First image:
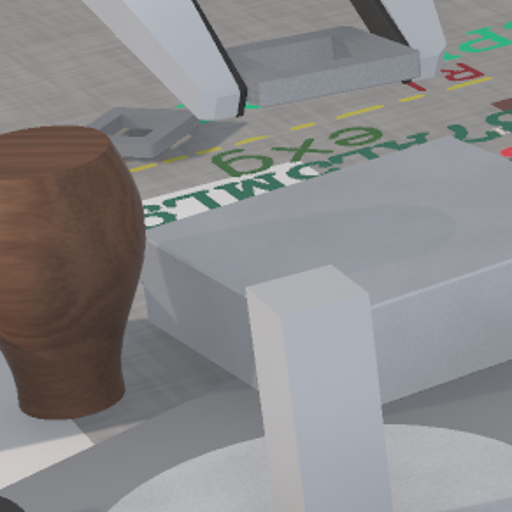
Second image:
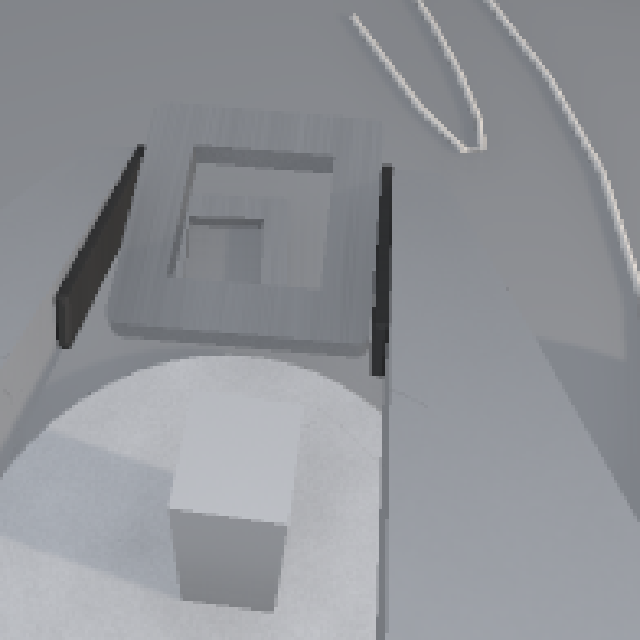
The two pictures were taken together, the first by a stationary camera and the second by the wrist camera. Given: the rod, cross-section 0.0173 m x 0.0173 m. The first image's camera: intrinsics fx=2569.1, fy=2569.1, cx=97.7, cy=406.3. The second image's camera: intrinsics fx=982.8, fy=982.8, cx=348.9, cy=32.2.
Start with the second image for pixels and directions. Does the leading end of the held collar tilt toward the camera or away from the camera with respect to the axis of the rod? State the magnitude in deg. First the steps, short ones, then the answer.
Leading end at (255, 230)
10 mm back along its center line: (251, 190)
If it were straight, that would be at (257, 185)
The difference has a component of 4.1 px toward the camera
At about 7.4 px/mm, that's 4.1 / 7.4 = 0.6 mm
Its top leans asin(0.6 / 10) = 3° that way, so its leading end points away from the camera
Answer: Away, 3°
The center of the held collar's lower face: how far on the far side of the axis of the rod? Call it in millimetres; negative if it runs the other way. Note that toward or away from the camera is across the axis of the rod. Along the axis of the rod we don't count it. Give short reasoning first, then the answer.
The second image: leading end at (255, 230), rod at (238, 454)
The first image: leading end at (307, 77), rod at (306, 290)
Let g be the gap along the axis, d the offset away from the second image's camera, and s the offset to the right in the second image
s ≈ 1.2 mm
In the second image it looks 25.3 mm out along the axis: 0.32 g + 0.95 d - 0.01 s = 25.3
In the first image it looks 36.0 mm out along the axis: 0.93 g - 0.33 d - 0.18 s = 36.0
Solving: g = 43.2 mm, d = 12.1 mm
Answer: 12.1
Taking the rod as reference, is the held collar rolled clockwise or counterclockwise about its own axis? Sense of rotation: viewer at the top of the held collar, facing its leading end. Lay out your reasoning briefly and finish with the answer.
Across its leading end, its midline runs from (136, 220) to (375, 240)
Matched to the rod, that would run from (137, 217) to (375, 243)
So it's rolled about 2° counterclockwise
Answer: Counterclockwise
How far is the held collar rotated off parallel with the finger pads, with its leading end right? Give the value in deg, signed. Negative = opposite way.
0
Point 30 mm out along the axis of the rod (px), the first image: (287, 134)
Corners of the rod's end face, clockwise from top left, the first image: (245, 287), (331, 264), (368, 293), (280, 316)
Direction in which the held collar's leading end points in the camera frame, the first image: [0.11, 0.94, 0.34]
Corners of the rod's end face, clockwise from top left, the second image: (193, 389), (304, 404), (288, 525), (167, 508)
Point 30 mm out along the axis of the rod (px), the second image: (241, 371)
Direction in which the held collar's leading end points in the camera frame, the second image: [-0.03, 0.62, 0.78]
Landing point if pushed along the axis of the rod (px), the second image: (249, 373)
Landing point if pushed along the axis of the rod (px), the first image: (335, 310)
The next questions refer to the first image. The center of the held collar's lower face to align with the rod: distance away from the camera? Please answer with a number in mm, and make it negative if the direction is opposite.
11.3
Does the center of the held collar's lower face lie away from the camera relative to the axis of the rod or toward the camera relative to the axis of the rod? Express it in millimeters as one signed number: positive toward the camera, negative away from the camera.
11.3
